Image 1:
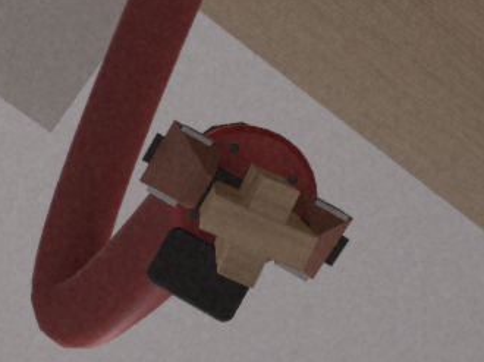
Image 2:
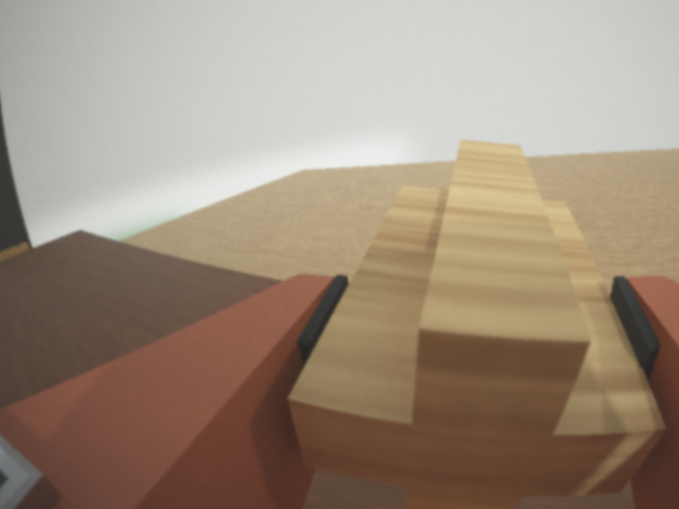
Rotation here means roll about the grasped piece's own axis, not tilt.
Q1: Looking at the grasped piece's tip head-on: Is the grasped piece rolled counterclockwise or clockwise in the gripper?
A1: Counterclockwise
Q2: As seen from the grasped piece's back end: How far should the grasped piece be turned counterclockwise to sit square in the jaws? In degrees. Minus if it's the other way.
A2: 6
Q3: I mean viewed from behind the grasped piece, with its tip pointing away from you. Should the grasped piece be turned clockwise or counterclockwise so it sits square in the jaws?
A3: Counterclockwise
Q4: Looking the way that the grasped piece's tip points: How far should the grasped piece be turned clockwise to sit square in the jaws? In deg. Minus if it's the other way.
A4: -6
